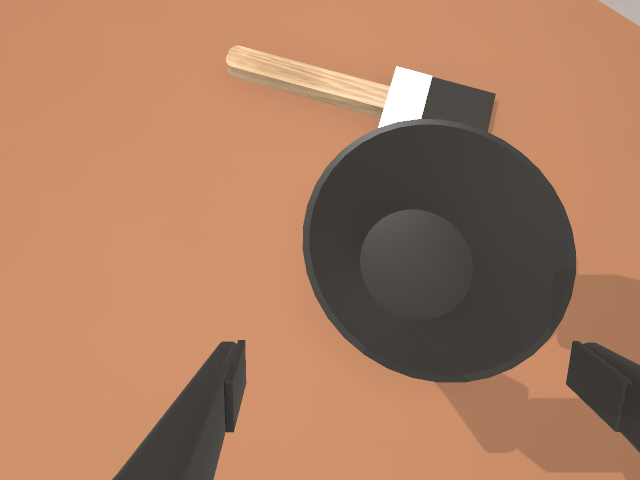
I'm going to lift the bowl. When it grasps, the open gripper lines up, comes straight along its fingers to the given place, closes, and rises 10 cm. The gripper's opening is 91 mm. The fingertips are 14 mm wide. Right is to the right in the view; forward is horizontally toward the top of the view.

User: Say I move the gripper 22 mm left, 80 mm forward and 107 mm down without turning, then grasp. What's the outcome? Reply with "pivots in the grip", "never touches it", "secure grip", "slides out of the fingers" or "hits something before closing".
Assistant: pivots in the grip

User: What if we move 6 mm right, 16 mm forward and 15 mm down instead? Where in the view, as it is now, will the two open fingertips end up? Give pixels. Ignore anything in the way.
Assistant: [272, 311] and [552, 312]

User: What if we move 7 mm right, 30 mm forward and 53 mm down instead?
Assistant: [283, 290] and [502, 291]

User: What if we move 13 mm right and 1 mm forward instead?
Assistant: [293, 357] and [613, 358]

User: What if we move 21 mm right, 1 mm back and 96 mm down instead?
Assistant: [315, 370] and [500, 370]

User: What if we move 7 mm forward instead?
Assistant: [247, 334] and [564, 335]
